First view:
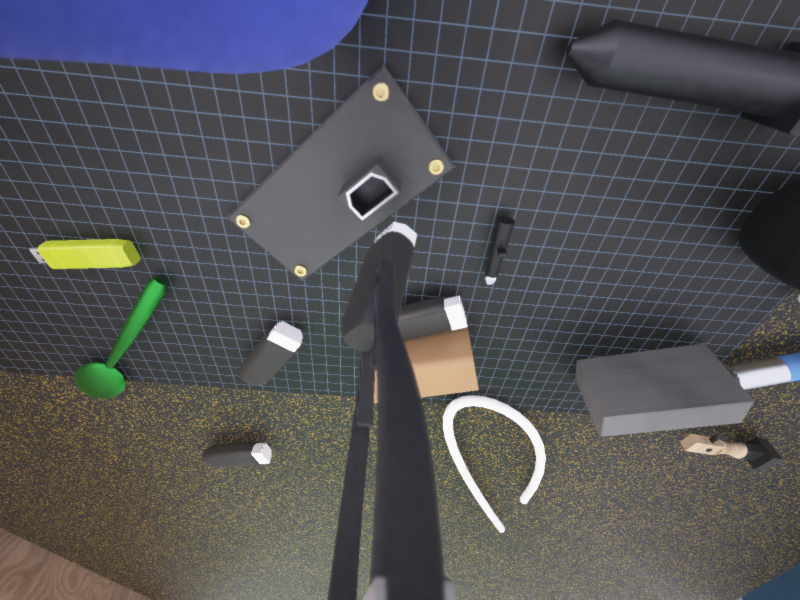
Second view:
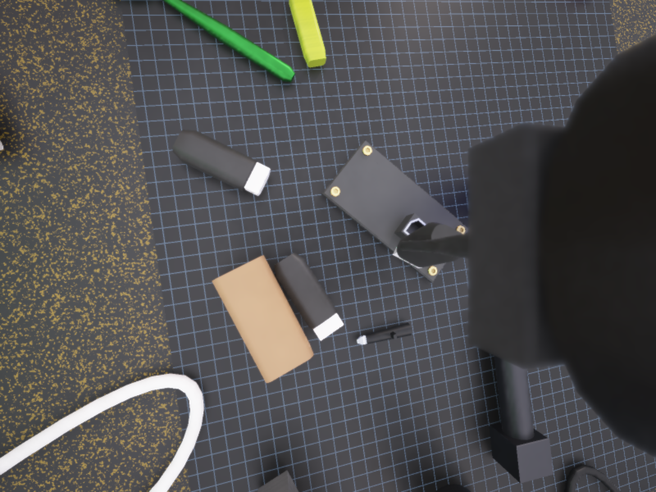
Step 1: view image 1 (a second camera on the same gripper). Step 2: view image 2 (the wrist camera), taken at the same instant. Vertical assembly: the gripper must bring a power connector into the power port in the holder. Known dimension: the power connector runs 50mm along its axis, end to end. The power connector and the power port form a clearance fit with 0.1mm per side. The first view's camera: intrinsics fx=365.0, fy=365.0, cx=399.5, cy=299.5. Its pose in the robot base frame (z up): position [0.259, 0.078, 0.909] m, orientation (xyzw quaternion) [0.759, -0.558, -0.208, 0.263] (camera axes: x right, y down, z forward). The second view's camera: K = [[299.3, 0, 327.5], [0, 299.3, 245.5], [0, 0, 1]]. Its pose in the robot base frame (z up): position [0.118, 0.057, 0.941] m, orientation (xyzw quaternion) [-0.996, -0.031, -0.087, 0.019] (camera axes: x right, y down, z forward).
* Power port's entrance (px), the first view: (369, 195)
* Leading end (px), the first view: (394, 237)
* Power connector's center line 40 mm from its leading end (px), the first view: (371, 313)
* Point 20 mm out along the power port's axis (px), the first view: (363, 219)
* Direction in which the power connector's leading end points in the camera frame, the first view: [0.16, -0.70, 0.70]
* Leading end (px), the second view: (409, 253)
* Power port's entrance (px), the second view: (420, 232)
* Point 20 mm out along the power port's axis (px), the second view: (439, 229)
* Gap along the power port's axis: 8 mm
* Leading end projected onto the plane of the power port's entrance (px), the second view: (403, 254)
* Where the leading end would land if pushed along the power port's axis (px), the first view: (394, 228)
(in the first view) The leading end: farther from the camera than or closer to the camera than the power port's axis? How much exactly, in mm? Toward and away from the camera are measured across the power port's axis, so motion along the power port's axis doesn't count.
Farther, 12 mm
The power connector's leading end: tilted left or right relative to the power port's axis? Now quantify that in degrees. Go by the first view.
Right, 7°
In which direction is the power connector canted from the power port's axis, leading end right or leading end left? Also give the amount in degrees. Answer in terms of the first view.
Right, 7°
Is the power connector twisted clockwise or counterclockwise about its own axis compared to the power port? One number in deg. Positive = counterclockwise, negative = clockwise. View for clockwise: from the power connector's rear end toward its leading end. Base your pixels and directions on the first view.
9
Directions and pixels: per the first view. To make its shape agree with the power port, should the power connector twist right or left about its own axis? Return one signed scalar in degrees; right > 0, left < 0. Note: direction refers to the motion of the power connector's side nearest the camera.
9
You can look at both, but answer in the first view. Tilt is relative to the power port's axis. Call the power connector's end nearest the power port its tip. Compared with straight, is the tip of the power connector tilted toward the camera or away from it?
The tip is tilted 7° toward the camera.
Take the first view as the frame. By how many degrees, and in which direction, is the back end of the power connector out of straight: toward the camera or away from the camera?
7°, away from the camera
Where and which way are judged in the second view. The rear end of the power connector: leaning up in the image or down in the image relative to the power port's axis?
Up
